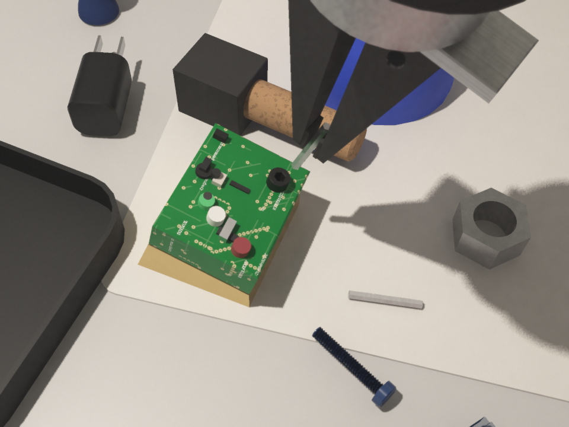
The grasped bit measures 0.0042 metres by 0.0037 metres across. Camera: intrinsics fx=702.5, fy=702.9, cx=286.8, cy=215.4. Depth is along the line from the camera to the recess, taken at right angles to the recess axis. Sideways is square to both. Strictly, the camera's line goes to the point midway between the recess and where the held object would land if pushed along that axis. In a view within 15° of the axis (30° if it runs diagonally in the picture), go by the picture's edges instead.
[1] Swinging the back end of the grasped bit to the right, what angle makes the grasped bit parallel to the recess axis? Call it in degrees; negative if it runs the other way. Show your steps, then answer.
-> Tip at [295, 165]
30 mm back along its center line: [322, 131]
If it were straight, that would be at [315, 127]
The difference has a component of 8.8 px to the right
At about 2.49 px/mm, that's 8.8 / 2.49 = 3.5 mm
Its back end leans asin(3.5 / 30) = 7° that way, so its tip points to the left
So: -7
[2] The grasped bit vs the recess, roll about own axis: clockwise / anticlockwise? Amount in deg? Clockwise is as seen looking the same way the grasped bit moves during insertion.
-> Hard to tell from this view: somewhere between 25 degrees clockwise and 5 degrees anticlockwise. A closer look or another angle would help.
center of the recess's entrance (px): [280, 176]
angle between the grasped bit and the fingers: 13 degrees
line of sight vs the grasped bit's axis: 36 degrees
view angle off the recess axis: 34 degrees
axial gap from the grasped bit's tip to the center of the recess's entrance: 11.8 mm
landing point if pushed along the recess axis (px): [288, 179]
